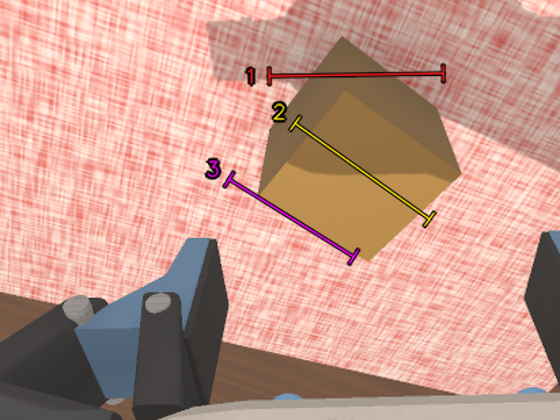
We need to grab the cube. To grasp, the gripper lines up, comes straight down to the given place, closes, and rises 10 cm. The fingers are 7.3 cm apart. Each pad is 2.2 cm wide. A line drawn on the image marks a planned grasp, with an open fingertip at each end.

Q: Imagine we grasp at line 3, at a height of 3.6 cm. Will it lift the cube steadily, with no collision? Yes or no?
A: No
